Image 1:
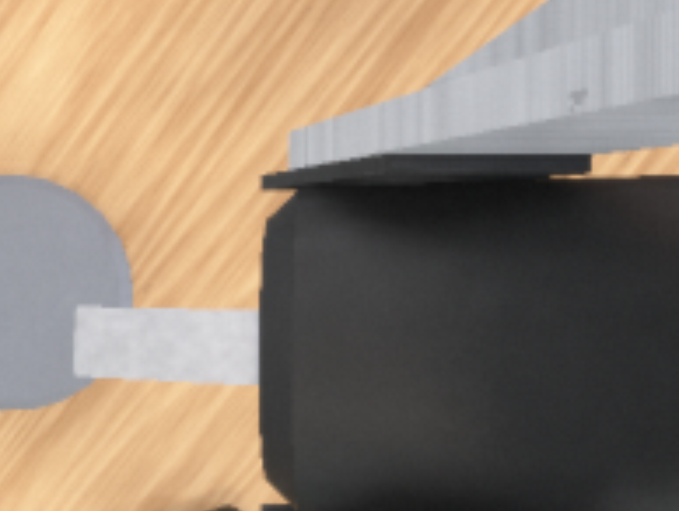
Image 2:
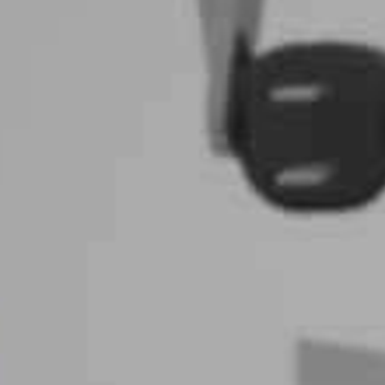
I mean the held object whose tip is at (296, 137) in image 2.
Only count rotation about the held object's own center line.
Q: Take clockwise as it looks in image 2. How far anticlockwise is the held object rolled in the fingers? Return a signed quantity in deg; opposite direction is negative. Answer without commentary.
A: +4
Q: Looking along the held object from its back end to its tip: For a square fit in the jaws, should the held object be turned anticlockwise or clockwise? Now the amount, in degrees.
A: Anticlockwise, 4°
